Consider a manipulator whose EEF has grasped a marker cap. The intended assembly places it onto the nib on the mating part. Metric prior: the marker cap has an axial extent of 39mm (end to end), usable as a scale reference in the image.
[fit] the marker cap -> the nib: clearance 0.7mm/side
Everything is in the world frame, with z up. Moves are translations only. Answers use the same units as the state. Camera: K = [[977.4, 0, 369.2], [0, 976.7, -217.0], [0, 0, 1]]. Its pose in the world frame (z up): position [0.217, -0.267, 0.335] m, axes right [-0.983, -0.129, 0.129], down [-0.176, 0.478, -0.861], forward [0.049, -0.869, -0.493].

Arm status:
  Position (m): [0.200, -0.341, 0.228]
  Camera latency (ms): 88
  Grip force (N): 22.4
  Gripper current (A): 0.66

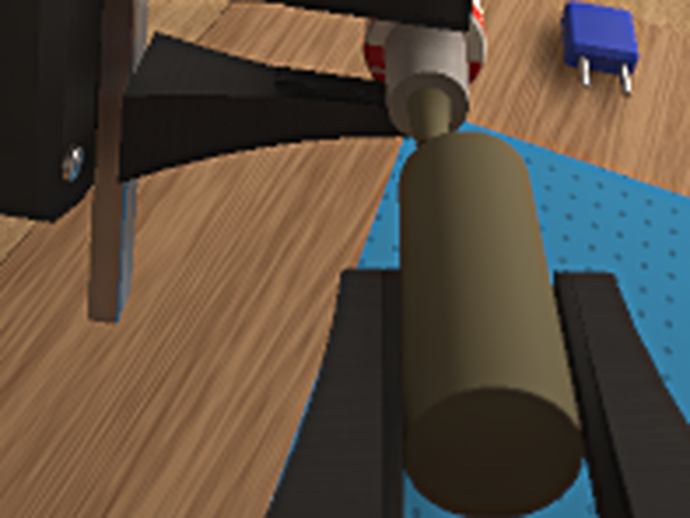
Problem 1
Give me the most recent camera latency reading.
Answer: 88 ms
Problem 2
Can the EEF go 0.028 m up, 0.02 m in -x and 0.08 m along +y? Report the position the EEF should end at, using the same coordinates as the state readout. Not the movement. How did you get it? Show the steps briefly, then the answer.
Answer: Now at [0.200, -0.341, 0.228]
Move by [-0.020, 0.080, 0.028]
x: 0.200 - 0.020 = 0.180
y: -0.341 + 0.080 = -0.261
z: 0.228 + 0.028 = 0.256
So: [0.180, -0.261, 0.256]
